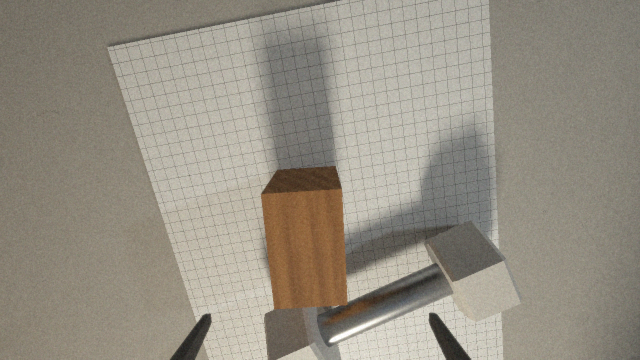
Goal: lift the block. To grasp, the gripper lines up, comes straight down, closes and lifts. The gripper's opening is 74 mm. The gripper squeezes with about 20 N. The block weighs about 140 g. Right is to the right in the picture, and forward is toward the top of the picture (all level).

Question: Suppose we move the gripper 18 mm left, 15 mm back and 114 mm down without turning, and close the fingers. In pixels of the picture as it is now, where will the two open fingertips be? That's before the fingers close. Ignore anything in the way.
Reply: [244, 227] and [346, 227]

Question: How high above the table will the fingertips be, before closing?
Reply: 25 mm

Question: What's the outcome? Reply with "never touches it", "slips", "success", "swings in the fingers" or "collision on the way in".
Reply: success
